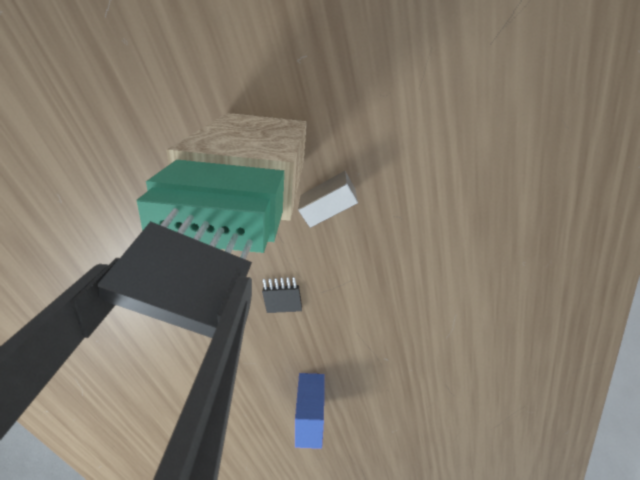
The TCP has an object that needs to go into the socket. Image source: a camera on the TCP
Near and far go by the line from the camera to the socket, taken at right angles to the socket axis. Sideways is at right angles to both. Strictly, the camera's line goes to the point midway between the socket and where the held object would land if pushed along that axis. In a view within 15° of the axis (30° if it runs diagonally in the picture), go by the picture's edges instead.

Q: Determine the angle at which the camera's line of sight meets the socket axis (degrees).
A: 34
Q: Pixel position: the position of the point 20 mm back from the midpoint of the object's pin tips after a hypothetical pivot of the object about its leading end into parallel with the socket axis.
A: (191, 259)
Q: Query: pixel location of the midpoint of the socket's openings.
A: (202, 228)
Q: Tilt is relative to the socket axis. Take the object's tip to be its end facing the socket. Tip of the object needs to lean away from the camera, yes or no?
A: Yes
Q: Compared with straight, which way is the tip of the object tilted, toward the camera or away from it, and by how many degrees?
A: Toward the camera, 12°
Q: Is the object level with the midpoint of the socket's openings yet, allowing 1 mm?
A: Yes
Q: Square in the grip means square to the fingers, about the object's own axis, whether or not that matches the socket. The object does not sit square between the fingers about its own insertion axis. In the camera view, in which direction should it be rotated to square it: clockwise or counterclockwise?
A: Counterclockwise
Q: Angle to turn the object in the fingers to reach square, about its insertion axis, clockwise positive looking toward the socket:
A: -20°
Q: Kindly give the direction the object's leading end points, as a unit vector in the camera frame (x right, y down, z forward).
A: [0.12, -0.65, 0.75]
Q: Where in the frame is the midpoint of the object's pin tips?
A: (213, 226)
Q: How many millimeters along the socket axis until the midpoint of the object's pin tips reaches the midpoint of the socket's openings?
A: 0.4 mm
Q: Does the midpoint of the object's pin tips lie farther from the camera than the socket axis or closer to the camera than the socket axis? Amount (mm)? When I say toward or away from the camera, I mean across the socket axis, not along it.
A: 3.1 mm closer
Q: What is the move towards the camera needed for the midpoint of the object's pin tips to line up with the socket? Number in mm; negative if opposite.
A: -3.1
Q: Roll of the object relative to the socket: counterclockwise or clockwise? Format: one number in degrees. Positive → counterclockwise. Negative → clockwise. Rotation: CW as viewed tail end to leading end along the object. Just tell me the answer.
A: -21
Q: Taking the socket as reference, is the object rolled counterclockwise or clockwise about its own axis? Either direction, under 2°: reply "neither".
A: Clockwise
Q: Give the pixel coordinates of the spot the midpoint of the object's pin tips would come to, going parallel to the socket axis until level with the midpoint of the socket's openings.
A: (214, 226)
